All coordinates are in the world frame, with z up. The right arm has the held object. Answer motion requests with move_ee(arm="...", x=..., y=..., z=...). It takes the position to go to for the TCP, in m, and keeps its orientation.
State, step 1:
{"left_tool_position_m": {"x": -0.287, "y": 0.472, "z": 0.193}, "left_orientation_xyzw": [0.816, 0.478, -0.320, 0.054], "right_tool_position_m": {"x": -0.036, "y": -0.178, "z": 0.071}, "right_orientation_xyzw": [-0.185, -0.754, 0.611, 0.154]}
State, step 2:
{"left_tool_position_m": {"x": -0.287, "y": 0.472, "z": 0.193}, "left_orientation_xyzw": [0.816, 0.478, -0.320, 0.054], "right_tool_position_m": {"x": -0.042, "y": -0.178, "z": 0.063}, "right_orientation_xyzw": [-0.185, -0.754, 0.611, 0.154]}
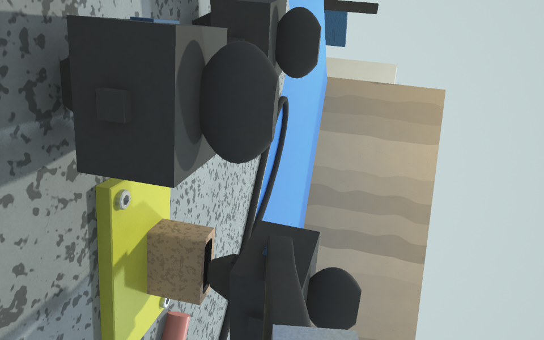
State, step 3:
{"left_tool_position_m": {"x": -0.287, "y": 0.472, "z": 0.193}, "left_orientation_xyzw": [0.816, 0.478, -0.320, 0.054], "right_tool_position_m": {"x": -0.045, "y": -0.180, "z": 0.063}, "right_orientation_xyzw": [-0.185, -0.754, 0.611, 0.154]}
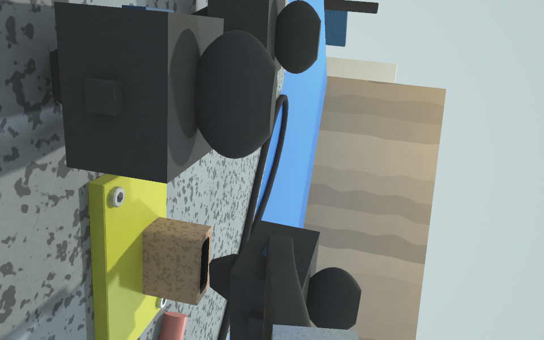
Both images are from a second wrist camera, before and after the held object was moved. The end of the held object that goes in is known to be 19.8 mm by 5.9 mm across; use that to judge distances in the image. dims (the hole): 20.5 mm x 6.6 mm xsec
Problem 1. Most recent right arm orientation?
[-0.185, -0.754, 0.611, 0.154]
